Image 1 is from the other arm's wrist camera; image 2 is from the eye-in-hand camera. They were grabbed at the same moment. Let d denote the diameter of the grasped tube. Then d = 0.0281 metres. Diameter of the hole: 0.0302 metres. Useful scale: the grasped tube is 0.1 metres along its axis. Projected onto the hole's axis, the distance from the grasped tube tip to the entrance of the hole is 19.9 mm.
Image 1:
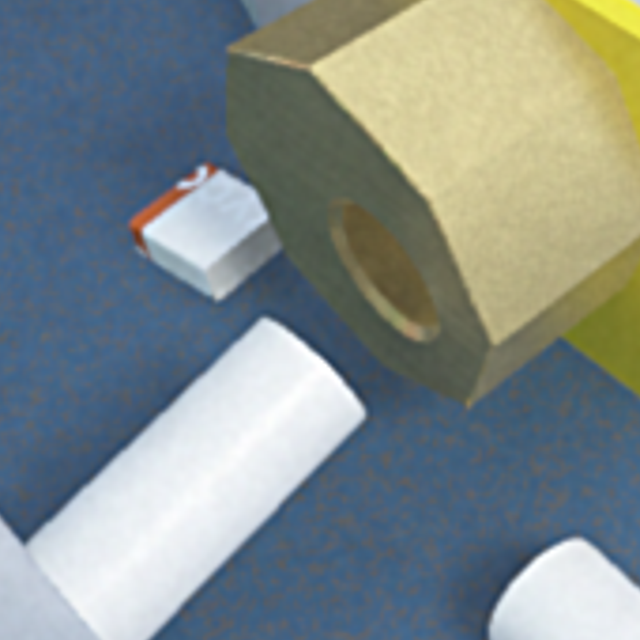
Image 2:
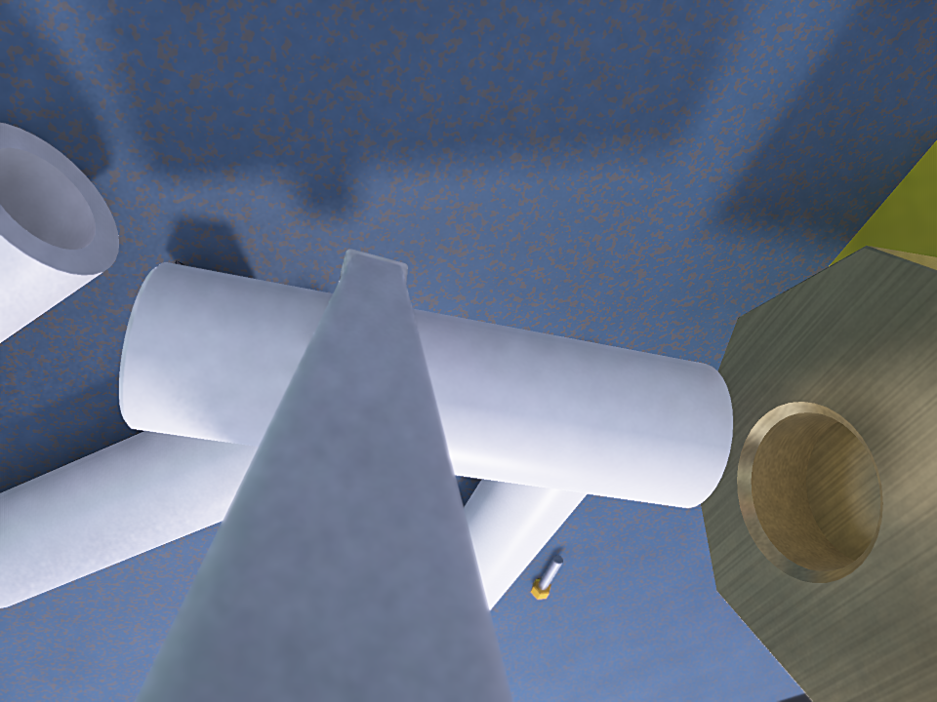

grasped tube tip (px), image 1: (313, 368)
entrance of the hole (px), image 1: (382, 271)
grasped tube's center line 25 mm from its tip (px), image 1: (220, 460)
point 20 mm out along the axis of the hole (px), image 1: (300, 327)
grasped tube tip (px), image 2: (690, 434)
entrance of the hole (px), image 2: (801, 490)
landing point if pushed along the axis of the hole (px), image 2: (769, 436)
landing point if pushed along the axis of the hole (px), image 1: (391, 312)

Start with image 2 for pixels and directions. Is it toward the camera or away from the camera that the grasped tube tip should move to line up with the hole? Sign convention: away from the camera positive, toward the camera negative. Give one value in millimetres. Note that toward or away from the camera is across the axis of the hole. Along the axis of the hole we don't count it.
-7.3

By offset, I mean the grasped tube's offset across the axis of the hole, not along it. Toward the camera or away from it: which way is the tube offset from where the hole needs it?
Away

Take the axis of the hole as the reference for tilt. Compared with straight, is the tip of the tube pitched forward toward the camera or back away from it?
The tip is pitched forward toward the camera.

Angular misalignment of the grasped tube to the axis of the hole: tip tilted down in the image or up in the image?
down

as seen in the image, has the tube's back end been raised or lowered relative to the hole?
it's been raised.
